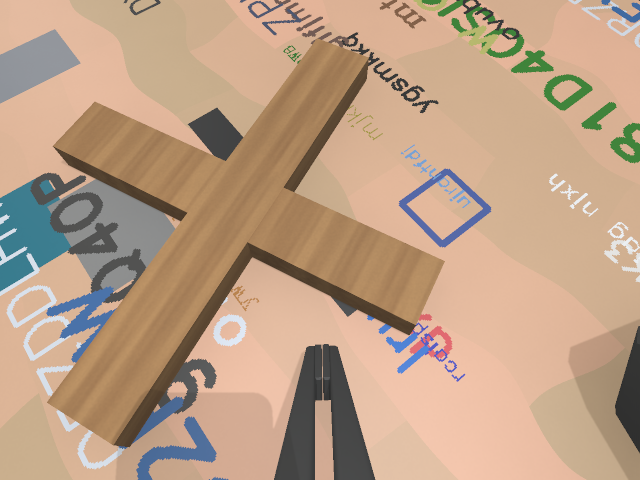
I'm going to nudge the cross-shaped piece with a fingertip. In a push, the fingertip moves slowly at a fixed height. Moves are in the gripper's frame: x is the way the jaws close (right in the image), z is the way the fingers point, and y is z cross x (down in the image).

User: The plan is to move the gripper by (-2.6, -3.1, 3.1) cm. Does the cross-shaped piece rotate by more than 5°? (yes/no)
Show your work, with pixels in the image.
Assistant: The push goes from (322, 354) to (243, 223).
In the image, it goes mostly up.
The center of mass is at (238, 208).
The push's line passes through the center of mass.
Pushing up, through the center of mass, slides it with almost no turn.
Answer: no
